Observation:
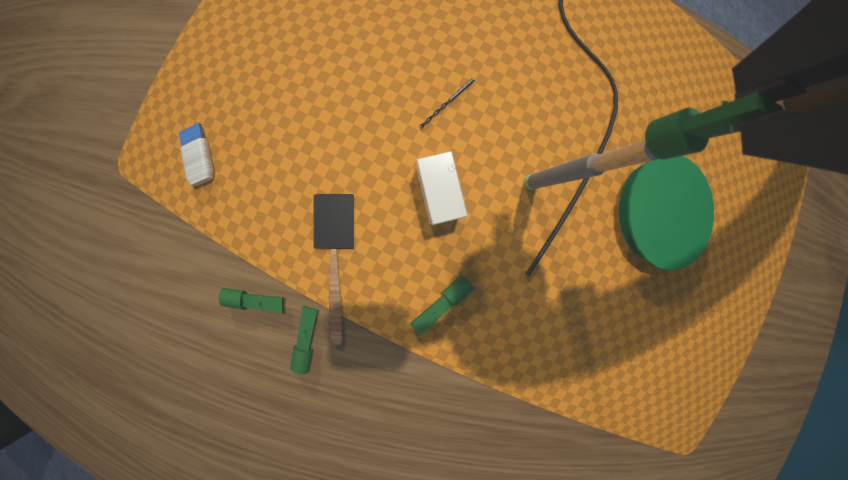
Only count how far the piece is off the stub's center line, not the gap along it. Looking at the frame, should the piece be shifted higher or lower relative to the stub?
Lower
